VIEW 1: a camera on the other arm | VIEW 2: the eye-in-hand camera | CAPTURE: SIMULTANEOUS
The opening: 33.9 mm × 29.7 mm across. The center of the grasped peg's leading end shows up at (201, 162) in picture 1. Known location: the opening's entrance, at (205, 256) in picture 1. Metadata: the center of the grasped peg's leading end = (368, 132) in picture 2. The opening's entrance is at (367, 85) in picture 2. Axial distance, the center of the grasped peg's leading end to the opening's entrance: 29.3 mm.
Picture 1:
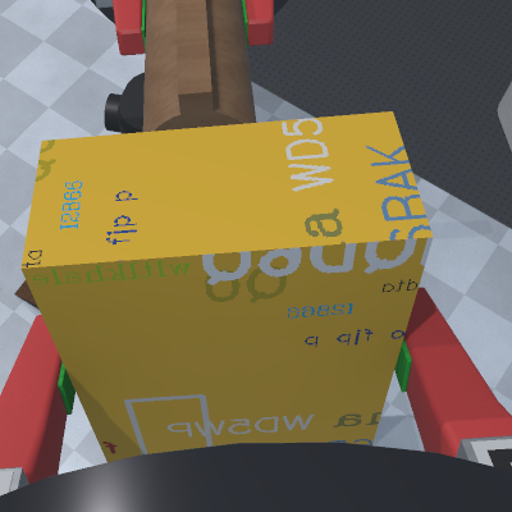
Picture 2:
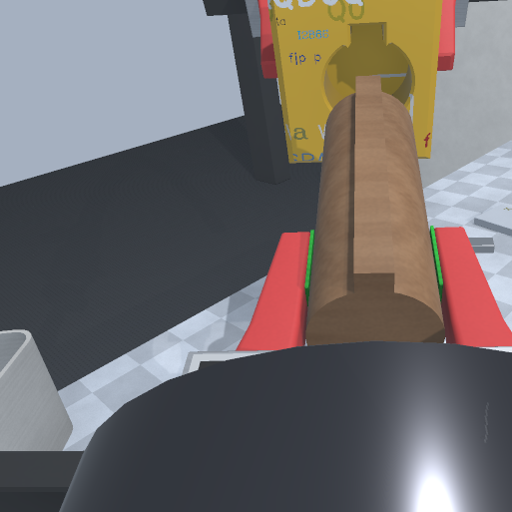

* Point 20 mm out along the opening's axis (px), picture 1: (202, 185)
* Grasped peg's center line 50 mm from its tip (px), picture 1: (195, 36)
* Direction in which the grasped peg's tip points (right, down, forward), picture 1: [0.04, 0.82, -0.58]
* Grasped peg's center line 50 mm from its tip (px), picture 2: (371, 240)
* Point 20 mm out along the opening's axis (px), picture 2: (368, 112)
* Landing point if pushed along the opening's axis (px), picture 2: (367, 89)
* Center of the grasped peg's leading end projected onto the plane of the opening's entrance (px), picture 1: (206, 261)
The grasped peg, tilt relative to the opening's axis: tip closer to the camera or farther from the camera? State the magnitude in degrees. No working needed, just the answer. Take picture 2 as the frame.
0°
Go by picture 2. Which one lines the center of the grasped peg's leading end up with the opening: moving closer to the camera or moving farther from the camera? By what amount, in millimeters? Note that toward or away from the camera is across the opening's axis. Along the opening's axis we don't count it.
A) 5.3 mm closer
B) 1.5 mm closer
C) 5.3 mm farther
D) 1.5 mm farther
B
